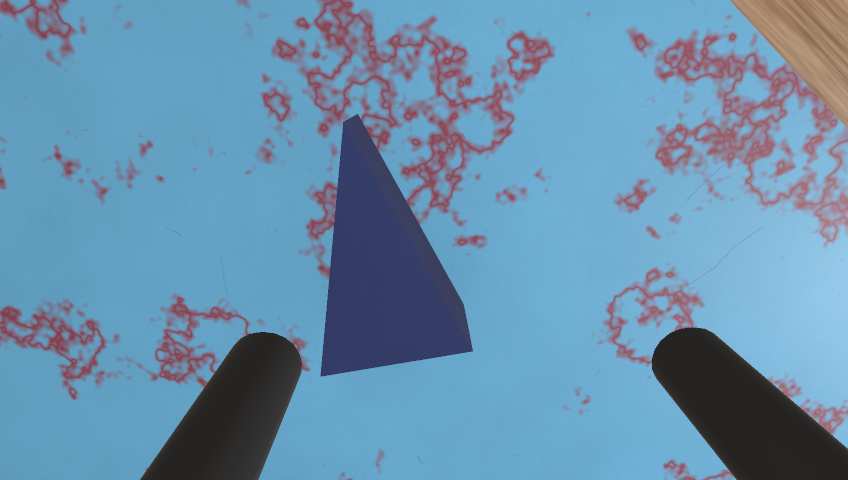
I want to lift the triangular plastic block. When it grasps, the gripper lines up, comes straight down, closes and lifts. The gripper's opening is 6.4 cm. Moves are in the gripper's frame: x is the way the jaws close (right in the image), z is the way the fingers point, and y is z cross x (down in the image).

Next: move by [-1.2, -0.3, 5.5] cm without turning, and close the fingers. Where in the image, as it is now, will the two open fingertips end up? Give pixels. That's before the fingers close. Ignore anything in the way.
[298, 255] and [526, 253]

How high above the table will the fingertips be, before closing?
0.9 cm

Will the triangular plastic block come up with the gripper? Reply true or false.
true
